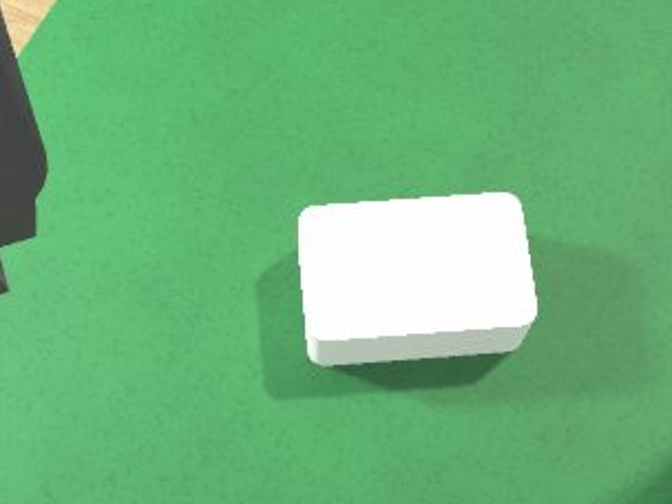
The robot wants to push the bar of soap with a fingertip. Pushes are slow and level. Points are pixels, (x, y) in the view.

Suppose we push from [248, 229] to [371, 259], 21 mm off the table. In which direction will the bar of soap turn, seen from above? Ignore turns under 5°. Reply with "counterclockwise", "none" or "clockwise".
none
